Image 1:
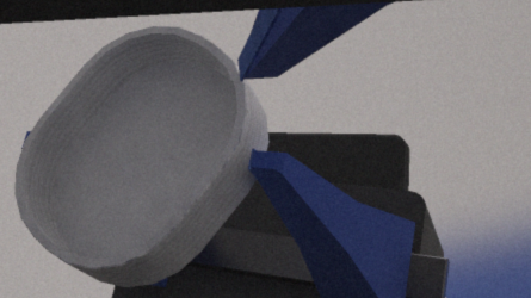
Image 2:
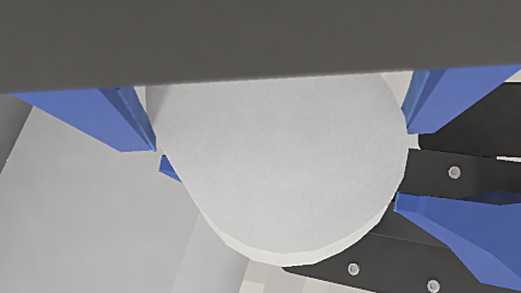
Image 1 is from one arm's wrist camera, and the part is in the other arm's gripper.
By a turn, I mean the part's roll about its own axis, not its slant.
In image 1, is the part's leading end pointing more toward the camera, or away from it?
toward
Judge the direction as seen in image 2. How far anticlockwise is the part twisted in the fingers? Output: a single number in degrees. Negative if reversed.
+29
